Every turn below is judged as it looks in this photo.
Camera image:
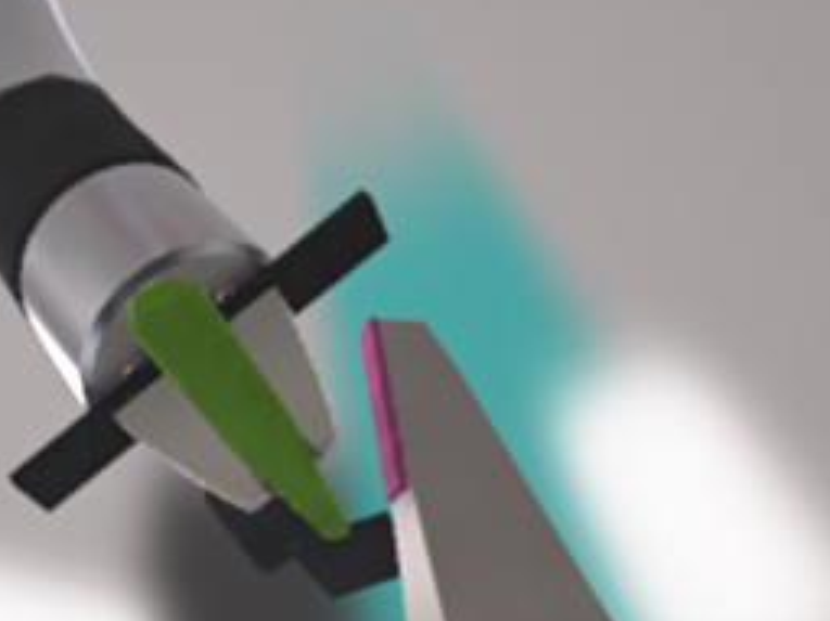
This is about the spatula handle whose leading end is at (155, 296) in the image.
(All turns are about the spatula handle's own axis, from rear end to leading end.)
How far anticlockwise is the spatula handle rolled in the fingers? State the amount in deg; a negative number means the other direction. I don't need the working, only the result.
-20
